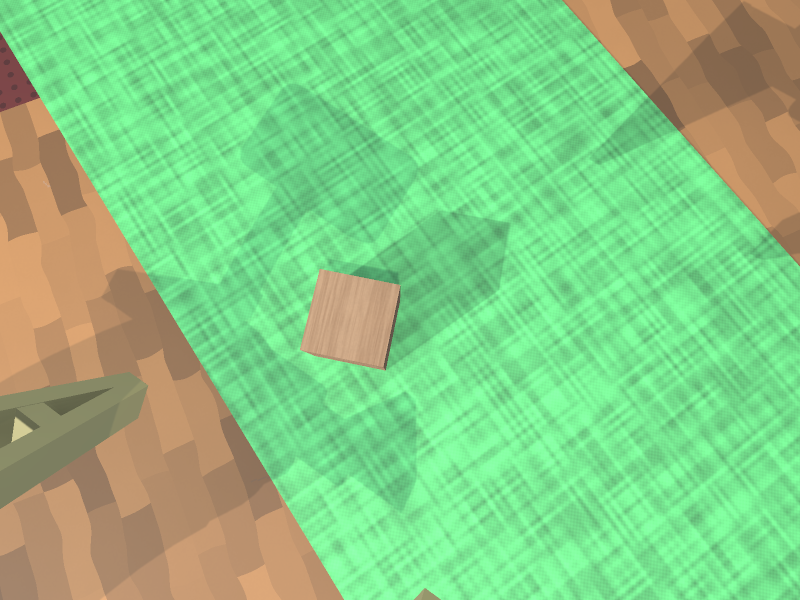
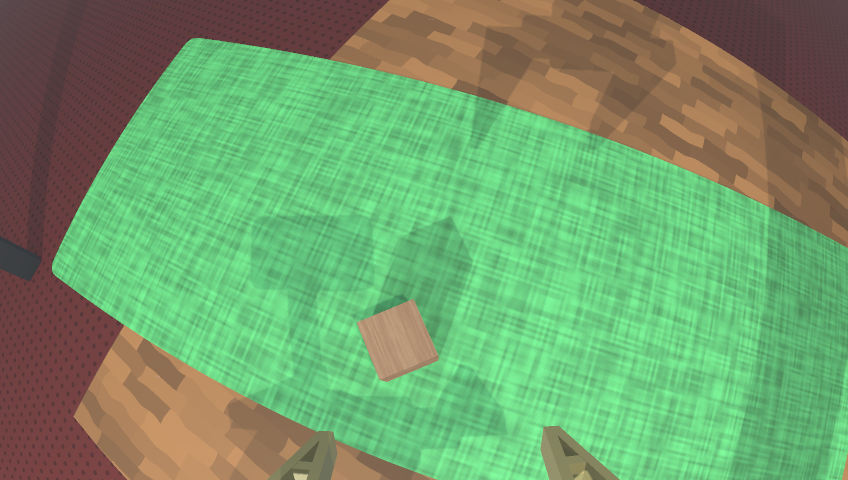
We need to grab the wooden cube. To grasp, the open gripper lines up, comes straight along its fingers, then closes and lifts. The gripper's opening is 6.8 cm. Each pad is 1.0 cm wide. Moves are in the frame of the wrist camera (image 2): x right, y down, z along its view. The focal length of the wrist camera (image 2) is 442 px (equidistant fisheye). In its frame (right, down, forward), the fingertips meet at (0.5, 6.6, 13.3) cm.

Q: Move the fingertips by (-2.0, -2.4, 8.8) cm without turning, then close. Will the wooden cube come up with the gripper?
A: Yes

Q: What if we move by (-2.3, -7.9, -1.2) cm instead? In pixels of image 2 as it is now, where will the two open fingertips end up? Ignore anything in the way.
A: (244, 198) and (480, 189)

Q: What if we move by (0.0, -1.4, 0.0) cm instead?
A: (333, 402) and (544, 397)
